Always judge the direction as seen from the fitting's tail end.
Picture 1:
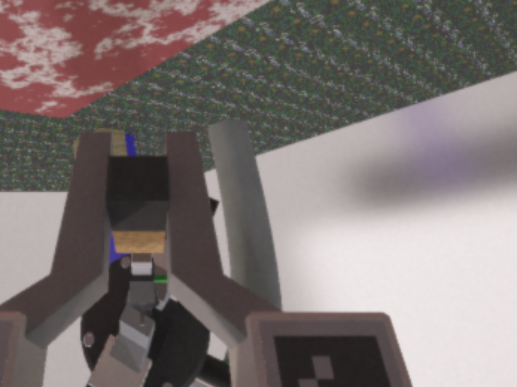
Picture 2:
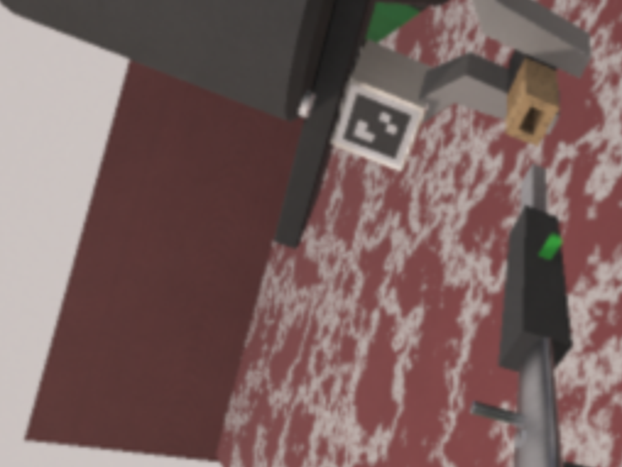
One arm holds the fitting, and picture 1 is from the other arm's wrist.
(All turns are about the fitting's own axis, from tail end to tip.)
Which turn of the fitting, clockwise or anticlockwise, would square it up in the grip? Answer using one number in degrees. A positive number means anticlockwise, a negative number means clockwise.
27
